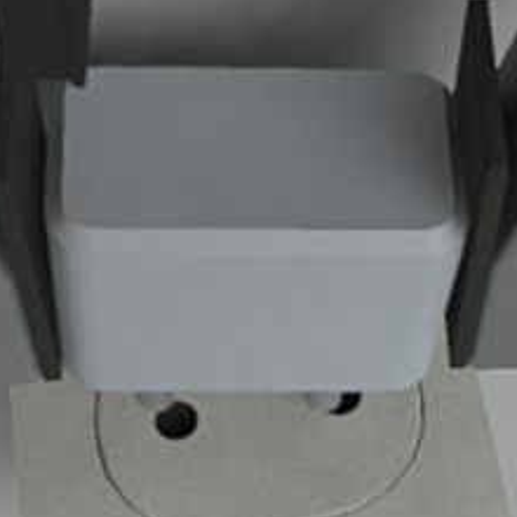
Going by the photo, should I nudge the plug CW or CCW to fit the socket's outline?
Nudge it 7° CCW.
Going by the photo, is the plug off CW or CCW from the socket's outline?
It's off 7° CW.
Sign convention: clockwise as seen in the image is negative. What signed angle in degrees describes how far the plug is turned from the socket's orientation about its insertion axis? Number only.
-7
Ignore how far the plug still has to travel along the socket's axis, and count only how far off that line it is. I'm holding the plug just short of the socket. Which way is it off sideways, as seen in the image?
Left.
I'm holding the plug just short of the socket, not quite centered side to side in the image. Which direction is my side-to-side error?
Leftward.
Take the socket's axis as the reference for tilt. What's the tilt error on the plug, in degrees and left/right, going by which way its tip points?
6° left
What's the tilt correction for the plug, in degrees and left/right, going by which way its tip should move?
6° right
